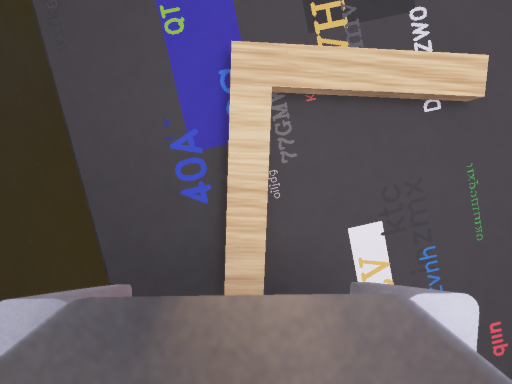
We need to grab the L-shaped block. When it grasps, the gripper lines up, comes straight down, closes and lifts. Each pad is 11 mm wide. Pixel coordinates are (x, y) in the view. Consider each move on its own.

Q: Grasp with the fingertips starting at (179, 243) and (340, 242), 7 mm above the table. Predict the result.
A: It's held firmly, and lifts cleanly.

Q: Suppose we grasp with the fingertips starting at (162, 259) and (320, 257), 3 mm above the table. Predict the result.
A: It's held firmly, and lifts cleanly.
